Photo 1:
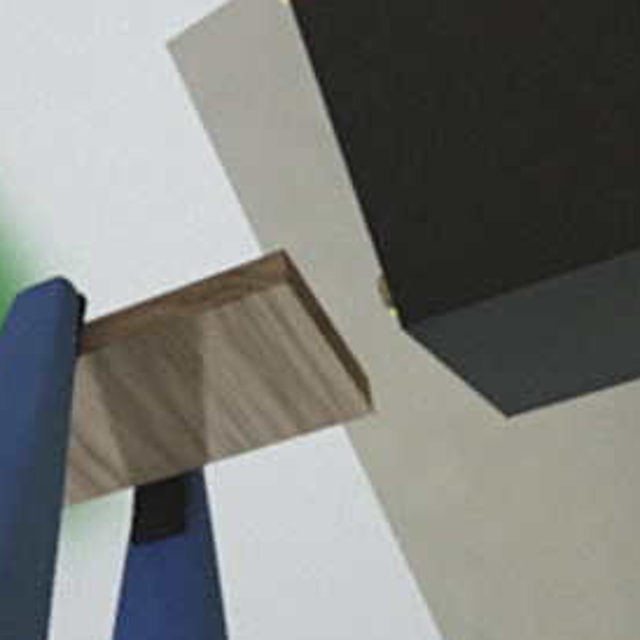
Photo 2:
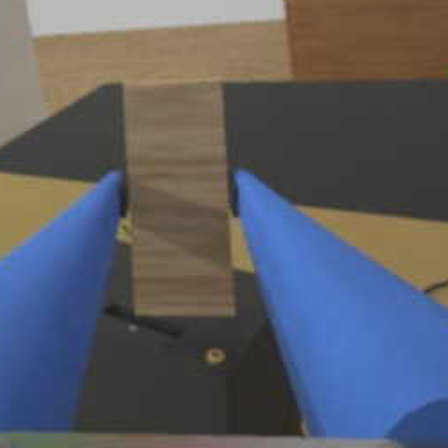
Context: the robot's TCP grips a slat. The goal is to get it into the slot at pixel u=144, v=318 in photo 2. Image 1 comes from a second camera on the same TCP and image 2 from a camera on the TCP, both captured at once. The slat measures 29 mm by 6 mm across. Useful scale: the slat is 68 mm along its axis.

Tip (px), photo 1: [331, 334]
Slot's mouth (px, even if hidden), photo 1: [421, 288]
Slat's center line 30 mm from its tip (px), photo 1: [139, 398]
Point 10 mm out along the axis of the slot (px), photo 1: [361, 309]
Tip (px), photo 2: [184, 310]
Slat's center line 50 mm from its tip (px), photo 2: [175, 140]
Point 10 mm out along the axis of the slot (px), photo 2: [142, 287]
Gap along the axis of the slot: 11 mm
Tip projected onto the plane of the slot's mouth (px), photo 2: [186, 348]
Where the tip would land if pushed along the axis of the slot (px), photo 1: [411, 307]

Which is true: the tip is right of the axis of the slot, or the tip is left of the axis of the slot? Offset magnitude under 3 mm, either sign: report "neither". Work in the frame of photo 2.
Right

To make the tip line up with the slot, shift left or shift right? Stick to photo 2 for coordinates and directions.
Left

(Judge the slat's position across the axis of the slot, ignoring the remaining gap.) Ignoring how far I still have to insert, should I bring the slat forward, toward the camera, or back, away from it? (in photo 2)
I should bring it back.

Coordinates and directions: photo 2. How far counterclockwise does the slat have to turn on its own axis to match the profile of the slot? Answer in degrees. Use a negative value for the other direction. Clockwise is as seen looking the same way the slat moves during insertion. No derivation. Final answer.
-27

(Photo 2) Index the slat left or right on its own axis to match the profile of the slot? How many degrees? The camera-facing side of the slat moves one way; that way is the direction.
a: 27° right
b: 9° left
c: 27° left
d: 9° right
c

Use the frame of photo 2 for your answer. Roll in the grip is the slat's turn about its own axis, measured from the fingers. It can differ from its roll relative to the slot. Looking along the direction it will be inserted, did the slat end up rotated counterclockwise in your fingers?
No
